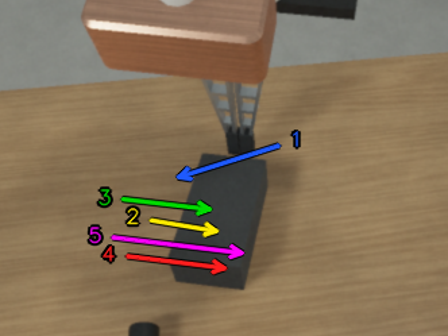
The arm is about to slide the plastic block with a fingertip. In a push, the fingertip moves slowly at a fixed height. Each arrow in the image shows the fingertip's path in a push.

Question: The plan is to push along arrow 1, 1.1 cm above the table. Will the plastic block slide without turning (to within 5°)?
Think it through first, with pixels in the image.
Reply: The push goes from (278, 145) to (179, 177).
In the image, it goes mostly left.
The center of mass is at (222, 219).
The push's line passes above the center of mass.
Pushing left, above the center of mass, turns it counterclockwise.
Answer: No.
